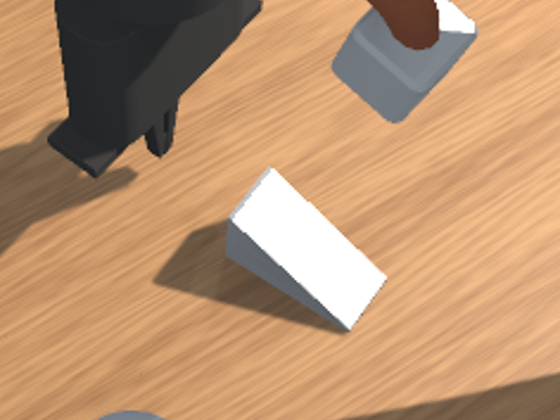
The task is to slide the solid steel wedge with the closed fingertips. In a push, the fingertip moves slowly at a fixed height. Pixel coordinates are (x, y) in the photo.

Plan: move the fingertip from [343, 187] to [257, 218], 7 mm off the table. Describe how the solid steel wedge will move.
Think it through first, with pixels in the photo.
In the photo, it goes mostly left.
The center of mass is at [290, 245]. Projected to the push's height, it's at [289, 250].
The push's line passes above the center of mass.
Pushing left, above the center of mass, turns it counterclockwise.
Answer: It slides, and turns counterclockwise by about 30° (seen from above).
